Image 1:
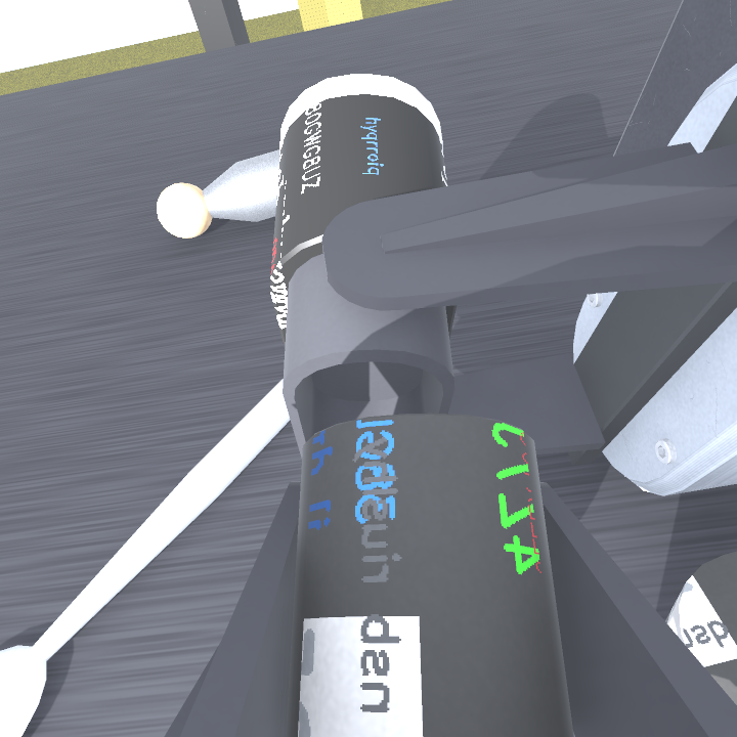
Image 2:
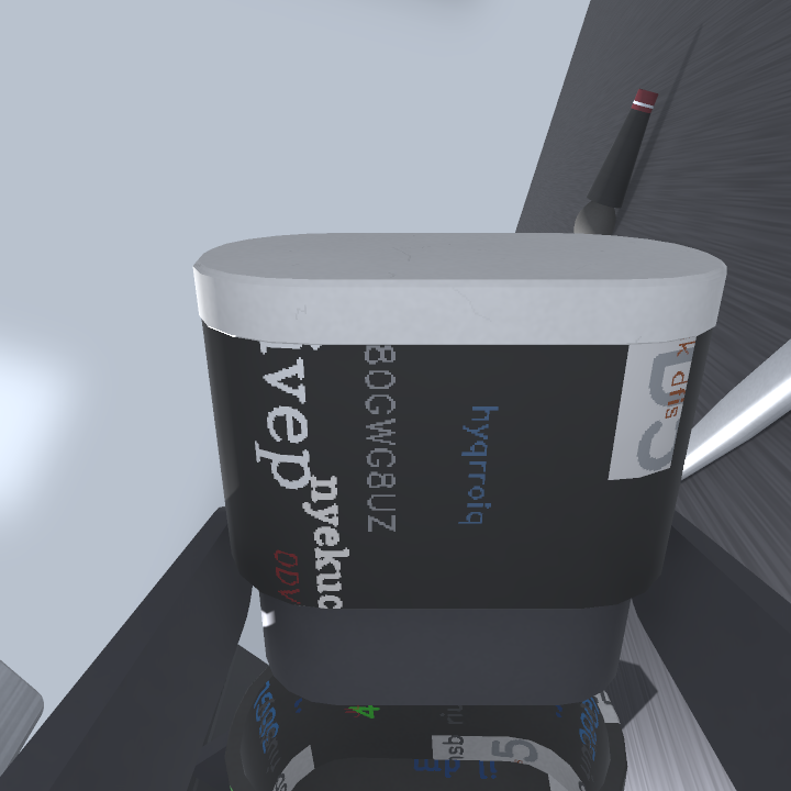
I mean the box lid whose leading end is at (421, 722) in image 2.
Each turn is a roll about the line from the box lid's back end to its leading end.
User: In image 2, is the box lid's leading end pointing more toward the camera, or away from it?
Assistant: Toward
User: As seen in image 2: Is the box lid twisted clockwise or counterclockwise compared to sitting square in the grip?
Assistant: Clockwise
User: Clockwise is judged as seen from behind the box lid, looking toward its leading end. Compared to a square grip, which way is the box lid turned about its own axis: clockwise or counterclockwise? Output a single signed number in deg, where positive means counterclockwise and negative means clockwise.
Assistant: 4
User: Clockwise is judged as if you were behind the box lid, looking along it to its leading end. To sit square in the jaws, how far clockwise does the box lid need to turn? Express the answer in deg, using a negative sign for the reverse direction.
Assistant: 4
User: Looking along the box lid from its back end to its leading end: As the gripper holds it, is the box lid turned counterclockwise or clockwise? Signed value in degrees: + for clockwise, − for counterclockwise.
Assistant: -4
